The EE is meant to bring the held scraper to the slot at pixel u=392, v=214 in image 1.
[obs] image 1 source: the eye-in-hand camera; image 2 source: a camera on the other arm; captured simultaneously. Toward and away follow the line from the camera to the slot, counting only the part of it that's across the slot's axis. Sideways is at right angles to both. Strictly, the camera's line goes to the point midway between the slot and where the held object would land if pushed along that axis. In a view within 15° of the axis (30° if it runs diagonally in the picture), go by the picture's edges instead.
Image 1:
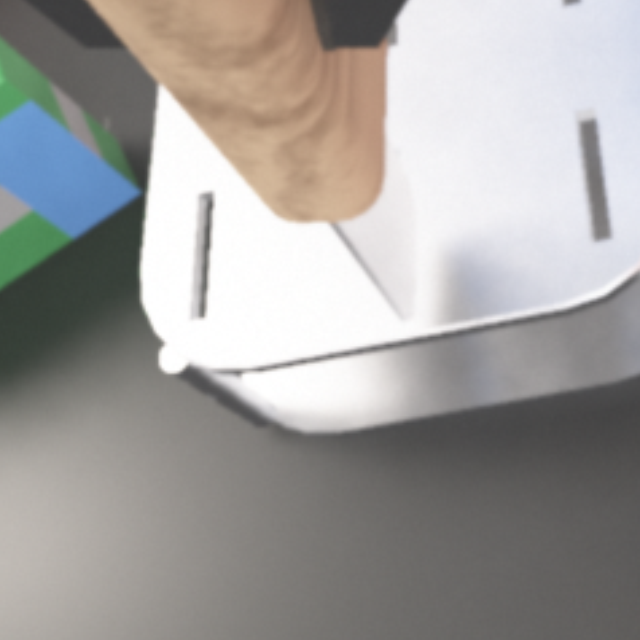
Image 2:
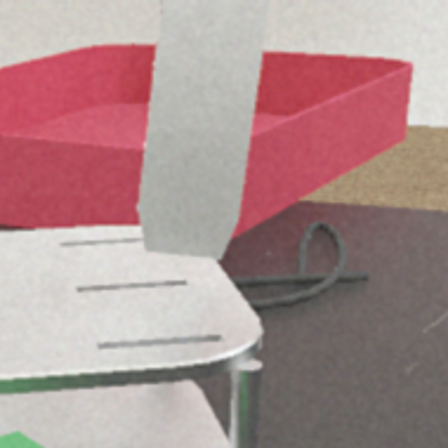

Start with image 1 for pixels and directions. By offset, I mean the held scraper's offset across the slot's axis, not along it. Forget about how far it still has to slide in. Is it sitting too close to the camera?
Yes

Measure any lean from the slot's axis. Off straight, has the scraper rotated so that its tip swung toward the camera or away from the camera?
Away from the camera

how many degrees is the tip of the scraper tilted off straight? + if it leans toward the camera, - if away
-13°

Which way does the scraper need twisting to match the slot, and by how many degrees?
Counterclockwise, 5°

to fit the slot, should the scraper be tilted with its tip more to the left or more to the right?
right
